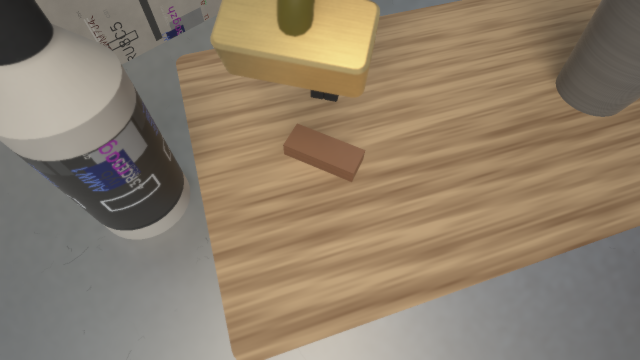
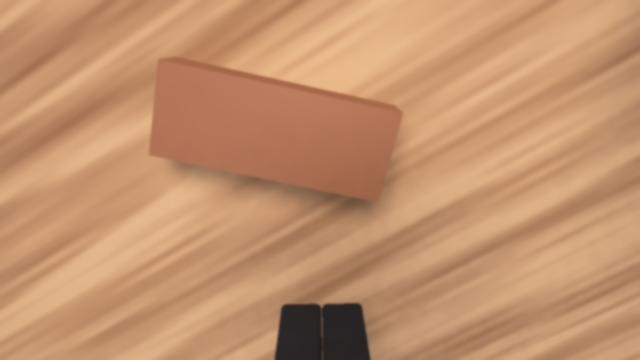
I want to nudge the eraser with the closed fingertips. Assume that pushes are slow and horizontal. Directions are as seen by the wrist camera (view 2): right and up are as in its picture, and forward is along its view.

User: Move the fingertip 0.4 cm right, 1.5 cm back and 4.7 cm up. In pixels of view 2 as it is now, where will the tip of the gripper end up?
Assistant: (339, 135)

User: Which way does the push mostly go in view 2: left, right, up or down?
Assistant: up

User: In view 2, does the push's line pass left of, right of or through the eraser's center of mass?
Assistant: Right of it

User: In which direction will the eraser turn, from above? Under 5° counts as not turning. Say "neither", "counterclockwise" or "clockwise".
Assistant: counterclockwise
